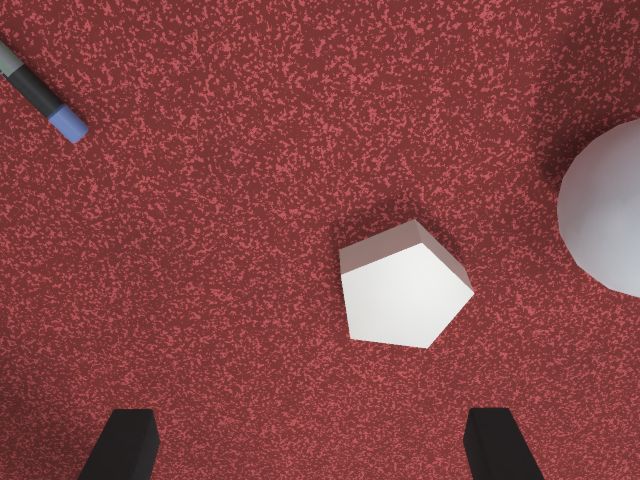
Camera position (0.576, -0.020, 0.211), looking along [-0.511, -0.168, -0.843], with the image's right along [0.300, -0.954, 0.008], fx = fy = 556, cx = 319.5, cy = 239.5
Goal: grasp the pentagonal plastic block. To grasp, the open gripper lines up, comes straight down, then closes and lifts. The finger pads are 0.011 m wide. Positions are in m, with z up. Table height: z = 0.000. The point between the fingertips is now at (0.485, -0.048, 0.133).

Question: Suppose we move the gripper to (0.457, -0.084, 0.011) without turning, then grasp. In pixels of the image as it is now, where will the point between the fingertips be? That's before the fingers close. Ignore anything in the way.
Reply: (374, 249)

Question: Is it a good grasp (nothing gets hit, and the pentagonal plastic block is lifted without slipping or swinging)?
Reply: No.
